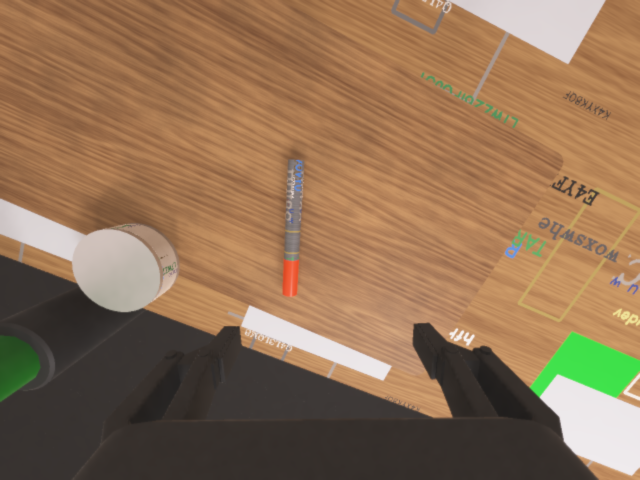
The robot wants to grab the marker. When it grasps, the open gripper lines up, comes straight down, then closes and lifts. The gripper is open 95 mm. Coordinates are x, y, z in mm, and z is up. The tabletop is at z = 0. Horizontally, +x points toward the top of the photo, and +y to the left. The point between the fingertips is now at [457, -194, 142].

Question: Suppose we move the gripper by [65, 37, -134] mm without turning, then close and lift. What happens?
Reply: It's held firmly, and lifts cleanly.

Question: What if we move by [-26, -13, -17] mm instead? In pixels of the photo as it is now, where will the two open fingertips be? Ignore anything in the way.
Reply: [272, 356] and [420, 354]

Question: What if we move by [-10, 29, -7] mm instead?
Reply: [197, 343] and [357, 340]

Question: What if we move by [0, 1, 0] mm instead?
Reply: [239, 336] and [410, 333]

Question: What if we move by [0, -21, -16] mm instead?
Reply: [283, 320] and [437, 318]
